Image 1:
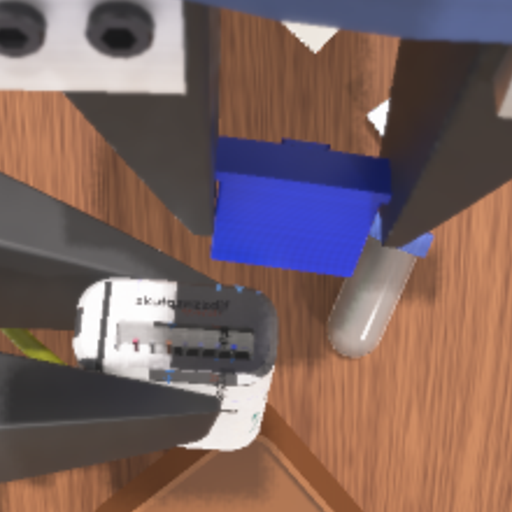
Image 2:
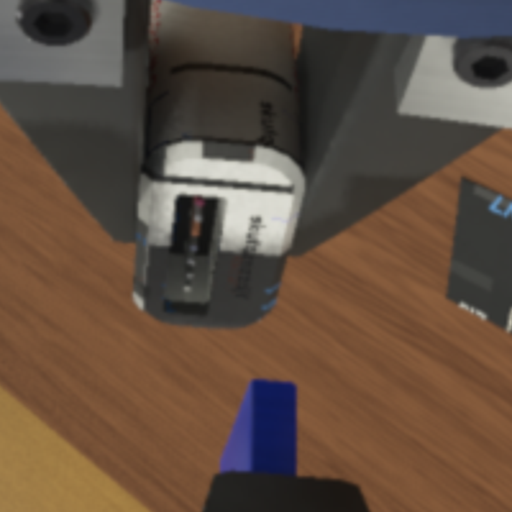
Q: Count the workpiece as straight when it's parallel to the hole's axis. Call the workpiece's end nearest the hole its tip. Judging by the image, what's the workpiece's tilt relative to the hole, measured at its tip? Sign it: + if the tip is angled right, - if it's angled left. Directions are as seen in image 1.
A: -2°
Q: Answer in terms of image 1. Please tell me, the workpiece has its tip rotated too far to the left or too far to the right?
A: Too far to the left.
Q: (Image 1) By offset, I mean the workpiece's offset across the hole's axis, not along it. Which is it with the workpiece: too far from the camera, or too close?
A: Too far from the camera, 9.4 mm.
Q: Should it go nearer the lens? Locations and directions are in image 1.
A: Yes
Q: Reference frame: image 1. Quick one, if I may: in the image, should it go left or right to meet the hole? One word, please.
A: left
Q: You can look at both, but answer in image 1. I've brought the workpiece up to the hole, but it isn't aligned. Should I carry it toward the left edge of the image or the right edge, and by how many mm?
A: The left edge, 12.8 mm
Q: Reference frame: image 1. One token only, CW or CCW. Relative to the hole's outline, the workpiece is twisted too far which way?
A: CW
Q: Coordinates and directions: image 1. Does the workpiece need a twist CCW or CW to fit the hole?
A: It needs a 3° twist CCW.
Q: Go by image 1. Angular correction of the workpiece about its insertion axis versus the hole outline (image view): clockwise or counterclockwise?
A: counterclockwise
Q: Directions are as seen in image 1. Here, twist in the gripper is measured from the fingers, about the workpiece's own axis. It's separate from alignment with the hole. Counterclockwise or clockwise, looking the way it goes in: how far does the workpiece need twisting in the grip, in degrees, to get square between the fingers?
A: counterclockwise, 3 degrees
